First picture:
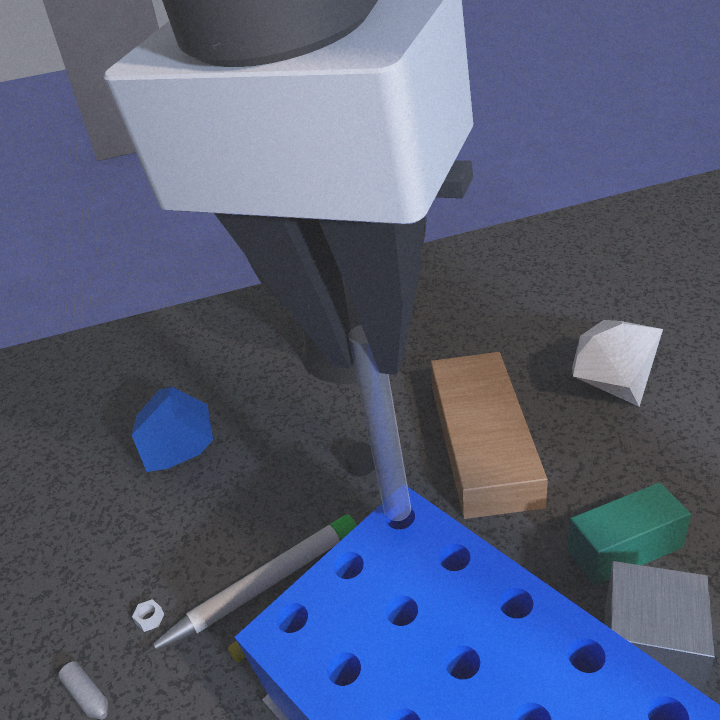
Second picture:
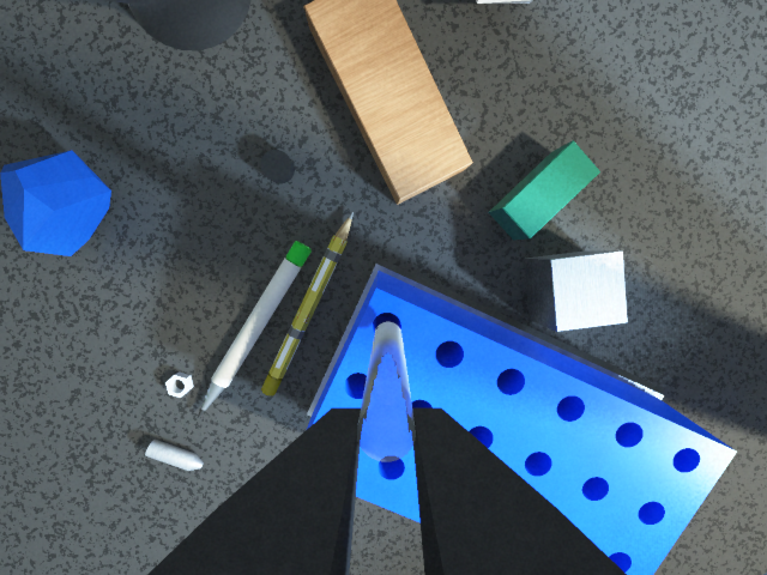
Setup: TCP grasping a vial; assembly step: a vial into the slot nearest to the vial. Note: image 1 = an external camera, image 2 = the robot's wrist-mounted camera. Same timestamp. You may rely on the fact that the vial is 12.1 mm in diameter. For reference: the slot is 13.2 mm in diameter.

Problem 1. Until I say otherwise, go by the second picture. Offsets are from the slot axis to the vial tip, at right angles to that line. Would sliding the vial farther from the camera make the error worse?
Yes
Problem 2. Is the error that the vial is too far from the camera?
Yes
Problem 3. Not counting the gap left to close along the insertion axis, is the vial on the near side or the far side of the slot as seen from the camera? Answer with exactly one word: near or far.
far
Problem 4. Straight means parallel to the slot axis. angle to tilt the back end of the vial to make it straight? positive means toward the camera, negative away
-5°
